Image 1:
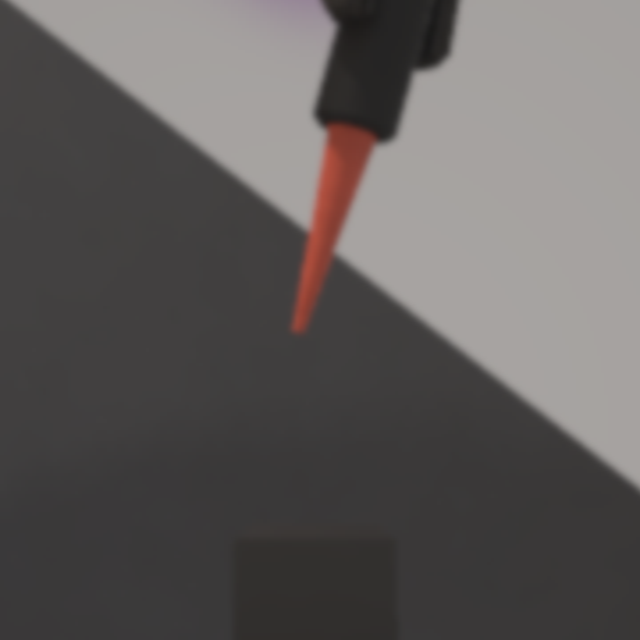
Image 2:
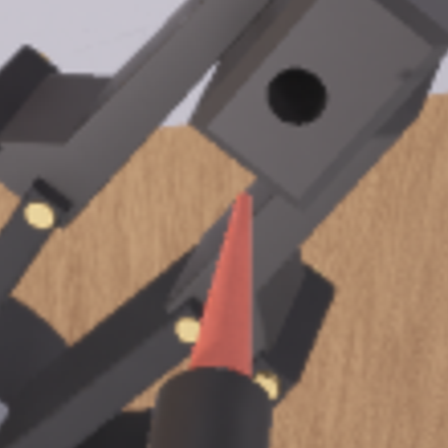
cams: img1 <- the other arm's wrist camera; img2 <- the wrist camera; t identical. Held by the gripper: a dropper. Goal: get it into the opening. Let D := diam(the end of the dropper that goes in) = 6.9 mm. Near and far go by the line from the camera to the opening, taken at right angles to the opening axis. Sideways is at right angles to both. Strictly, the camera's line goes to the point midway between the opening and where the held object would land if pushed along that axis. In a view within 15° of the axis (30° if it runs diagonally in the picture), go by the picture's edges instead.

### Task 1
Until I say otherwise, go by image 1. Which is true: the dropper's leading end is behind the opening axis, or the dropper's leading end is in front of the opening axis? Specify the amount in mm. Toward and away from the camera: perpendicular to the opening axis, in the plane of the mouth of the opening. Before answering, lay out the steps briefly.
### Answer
Image 1: tip at (298, 331), opening at (304, 537)
Image 2: tip at (243, 196), opening at (296, 96)
Let g be the gap along the axis, d the offset away from image 1's camera, and s the offset to the right in image 1
s ≈ -0.9 mm
In image 1 it looks 27.7 mm out along the axis: 0.99 g - 0.15 d = 27.7
In image 2 it looks 12.6 mm out along the axis: 0.38 g - 0.87 d + 0.3 s = 12.6
Solving: g = 27.6 mm, d = -2.8 mm
Answer: In front, 2.8 mm

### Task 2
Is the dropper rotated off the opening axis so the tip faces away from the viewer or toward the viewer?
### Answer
Away
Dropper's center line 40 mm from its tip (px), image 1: (376, 44)
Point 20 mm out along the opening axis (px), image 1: (304, 391)
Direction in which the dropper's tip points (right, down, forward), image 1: [-0.26, 0.96, 0.03]
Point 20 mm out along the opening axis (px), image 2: (274, 157)
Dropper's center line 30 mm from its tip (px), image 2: (213, 416)
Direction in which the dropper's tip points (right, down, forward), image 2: [0.02, -0.59, 0.81]
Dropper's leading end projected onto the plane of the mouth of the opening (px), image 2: (278, 107)
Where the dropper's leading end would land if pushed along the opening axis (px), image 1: (297, 534)
